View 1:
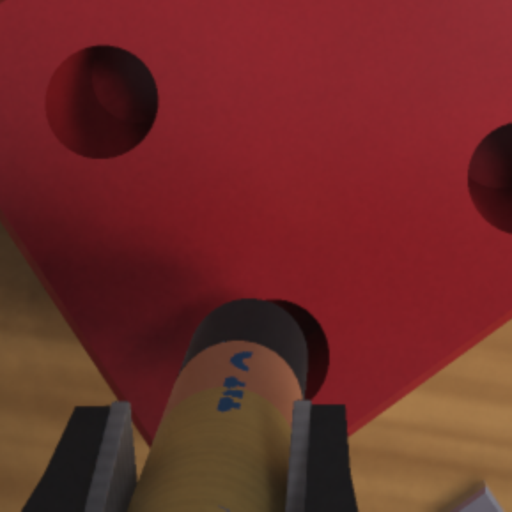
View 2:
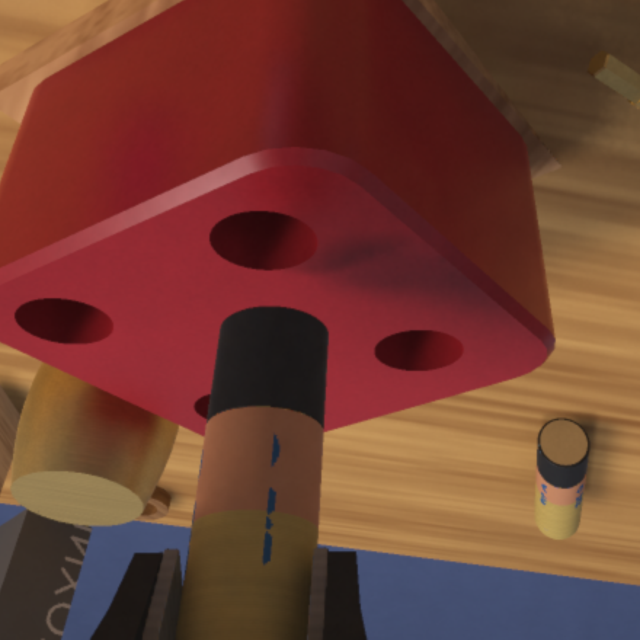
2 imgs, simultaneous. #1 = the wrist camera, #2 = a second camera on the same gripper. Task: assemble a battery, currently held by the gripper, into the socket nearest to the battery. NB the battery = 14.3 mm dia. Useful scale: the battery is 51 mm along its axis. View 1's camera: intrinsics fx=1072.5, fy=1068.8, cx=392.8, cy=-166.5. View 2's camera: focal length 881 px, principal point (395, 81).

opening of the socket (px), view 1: (272, 357)
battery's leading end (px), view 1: (248, 358)
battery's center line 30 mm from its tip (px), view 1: (216, 493)
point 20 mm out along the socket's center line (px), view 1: (257, 431)
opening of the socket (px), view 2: (263, 241)
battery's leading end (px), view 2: (274, 330)
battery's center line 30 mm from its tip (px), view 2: (249, 585)
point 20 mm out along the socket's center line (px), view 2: (249, 382)
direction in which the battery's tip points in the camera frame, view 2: [0.00, -0.73, 0.68]
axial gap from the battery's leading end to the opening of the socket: 11.0 mm
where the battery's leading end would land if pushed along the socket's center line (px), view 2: (281, 258)
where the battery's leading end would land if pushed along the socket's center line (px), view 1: (257, 323)
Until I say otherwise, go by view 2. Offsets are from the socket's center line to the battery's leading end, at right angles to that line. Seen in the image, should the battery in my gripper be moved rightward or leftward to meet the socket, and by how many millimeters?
Leftward, 2.6 mm
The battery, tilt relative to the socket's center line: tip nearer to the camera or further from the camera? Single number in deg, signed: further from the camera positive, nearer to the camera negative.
0.0
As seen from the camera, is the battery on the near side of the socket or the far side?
far
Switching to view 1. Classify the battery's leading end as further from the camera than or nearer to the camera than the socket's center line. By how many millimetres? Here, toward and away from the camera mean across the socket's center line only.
nearer, 3.8 mm
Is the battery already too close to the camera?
Yes
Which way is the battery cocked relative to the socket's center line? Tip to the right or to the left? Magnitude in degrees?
left, 0.6 degrees
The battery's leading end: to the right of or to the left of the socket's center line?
left
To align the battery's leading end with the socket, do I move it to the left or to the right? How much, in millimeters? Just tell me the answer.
right, 2.9 mm
